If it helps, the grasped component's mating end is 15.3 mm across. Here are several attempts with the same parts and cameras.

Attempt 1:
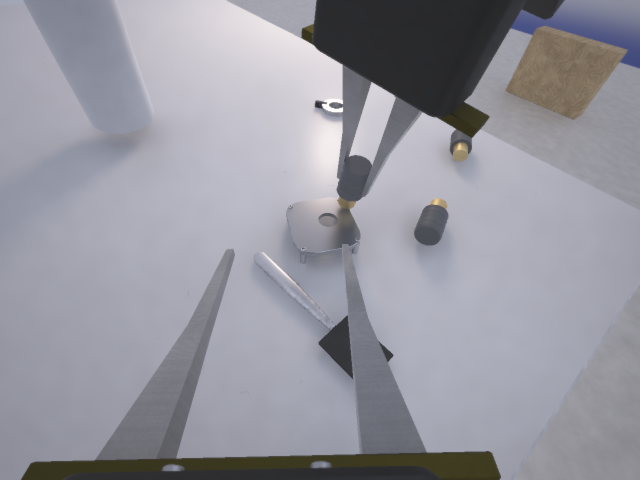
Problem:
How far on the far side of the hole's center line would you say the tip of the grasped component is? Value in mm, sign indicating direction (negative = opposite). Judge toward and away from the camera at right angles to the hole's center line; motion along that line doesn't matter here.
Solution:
20.5

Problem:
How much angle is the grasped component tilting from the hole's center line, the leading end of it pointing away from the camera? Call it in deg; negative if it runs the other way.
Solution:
7.8

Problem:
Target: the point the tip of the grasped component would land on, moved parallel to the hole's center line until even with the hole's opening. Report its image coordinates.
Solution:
(346, 205)

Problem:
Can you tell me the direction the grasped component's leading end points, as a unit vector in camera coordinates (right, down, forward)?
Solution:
[-0.13, 0.53, 0.84]

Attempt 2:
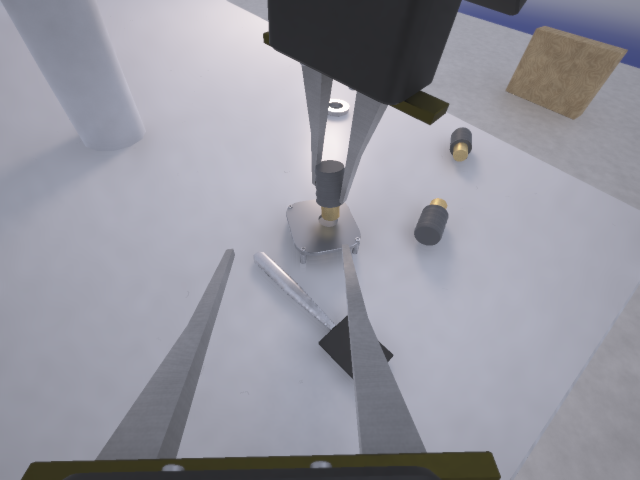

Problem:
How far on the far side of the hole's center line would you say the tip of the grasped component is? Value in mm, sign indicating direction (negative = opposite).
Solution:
1.2

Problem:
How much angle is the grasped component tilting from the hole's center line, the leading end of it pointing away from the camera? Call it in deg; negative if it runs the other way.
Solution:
-9.7

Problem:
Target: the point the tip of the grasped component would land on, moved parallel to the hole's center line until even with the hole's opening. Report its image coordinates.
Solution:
(330, 219)

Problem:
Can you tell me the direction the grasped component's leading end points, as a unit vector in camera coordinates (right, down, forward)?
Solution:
[0.04, 0.78, 0.63]

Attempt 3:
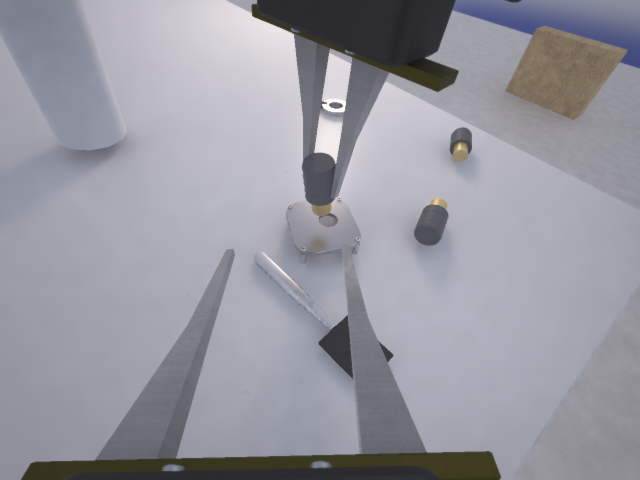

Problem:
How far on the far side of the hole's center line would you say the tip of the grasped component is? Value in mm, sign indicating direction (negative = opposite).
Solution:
-9.0

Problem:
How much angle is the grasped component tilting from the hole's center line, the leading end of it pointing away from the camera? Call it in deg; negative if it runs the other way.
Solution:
3.6

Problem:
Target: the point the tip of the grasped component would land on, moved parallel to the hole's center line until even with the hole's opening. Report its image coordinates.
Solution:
(320, 226)

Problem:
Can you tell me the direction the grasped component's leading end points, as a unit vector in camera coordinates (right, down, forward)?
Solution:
[0.05, 0.61, 0.79]

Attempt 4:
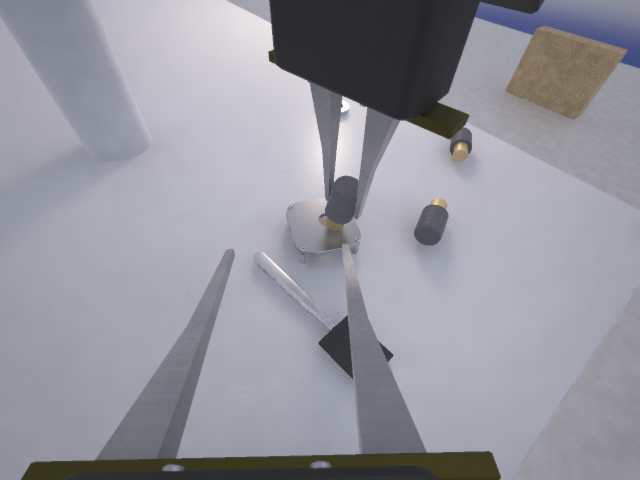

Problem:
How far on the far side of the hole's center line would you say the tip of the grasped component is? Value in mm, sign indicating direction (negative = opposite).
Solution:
-6.3

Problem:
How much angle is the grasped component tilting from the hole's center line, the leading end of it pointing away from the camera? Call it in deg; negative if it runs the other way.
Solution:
5.9

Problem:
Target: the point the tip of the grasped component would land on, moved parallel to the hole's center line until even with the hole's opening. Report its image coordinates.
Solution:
(334, 225)

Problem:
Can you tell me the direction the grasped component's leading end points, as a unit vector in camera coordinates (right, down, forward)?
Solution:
[-0.19, 0.55, 0.82]

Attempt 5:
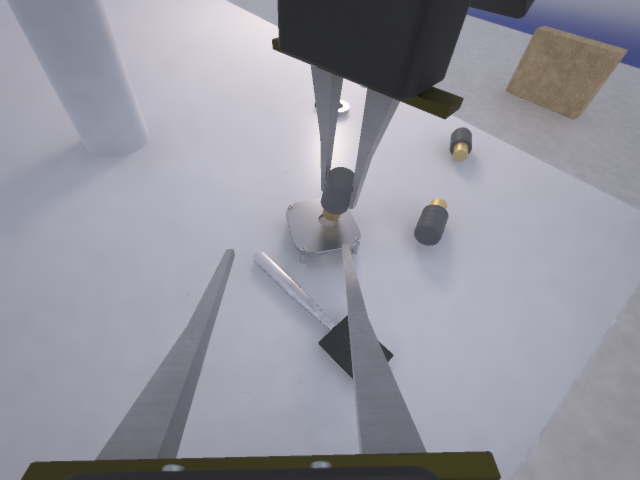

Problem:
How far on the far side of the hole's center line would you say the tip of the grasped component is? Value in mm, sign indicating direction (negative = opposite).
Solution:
3.3

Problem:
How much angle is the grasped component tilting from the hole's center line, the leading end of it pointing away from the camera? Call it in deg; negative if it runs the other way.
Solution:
9.5

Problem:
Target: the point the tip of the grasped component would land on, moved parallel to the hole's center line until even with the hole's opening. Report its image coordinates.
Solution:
(331, 217)

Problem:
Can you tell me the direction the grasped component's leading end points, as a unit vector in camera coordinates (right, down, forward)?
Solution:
[-0.15, 0.50, 0.85]

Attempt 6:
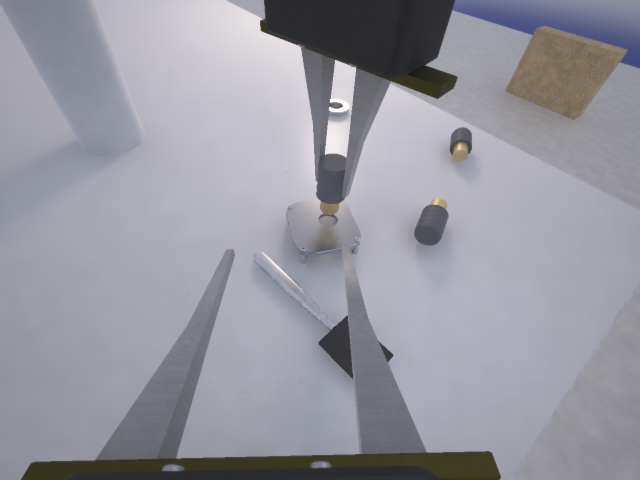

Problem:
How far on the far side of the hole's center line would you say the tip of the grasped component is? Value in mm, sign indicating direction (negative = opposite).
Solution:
0.0

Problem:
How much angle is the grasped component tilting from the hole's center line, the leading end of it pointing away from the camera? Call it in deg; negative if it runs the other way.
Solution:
0.0

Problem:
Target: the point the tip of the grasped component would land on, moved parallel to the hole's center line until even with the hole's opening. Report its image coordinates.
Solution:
(328, 219)

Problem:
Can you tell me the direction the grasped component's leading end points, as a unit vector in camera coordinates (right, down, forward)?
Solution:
[-0.06, 0.65, 0.76]

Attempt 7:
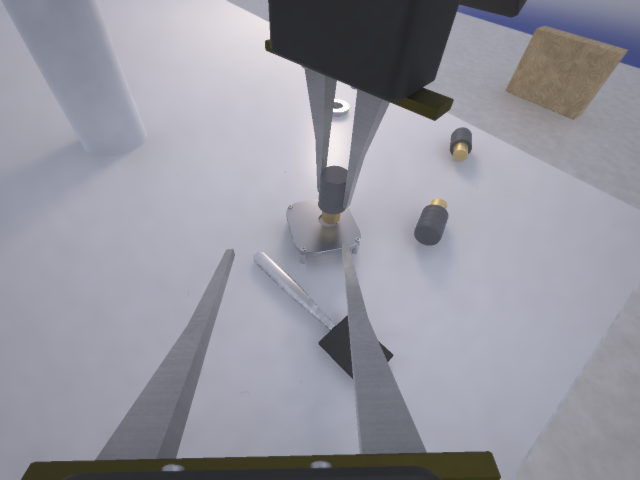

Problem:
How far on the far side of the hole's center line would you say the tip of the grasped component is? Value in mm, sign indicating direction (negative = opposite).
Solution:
-0.2

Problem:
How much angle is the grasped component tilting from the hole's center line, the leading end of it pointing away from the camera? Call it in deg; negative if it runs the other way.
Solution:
0.0

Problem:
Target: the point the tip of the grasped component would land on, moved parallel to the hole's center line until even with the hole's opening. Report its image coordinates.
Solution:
(330, 220)

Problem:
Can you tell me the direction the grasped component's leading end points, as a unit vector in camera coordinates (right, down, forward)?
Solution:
[-0.06, 0.65, 0.76]

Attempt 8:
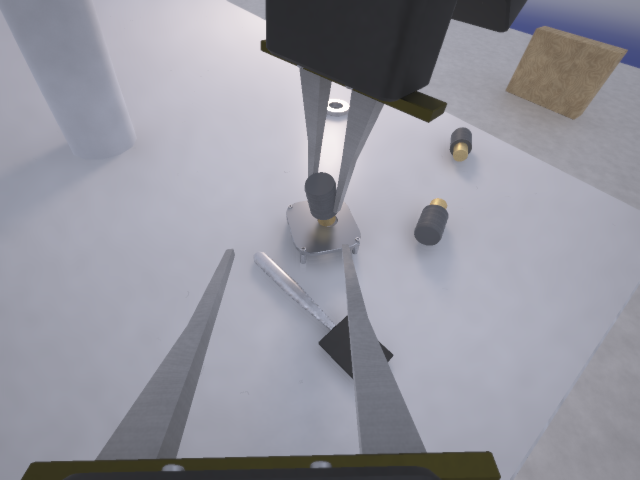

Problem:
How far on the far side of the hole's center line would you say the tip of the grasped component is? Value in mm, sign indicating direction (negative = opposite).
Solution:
-1.8

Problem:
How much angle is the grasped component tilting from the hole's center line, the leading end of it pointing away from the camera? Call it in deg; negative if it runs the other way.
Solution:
11.1

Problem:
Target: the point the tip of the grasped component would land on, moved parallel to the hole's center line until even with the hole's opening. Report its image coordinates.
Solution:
(326, 221)

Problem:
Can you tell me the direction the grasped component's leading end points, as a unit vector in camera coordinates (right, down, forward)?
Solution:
[0.13, 0.51, 0.85]
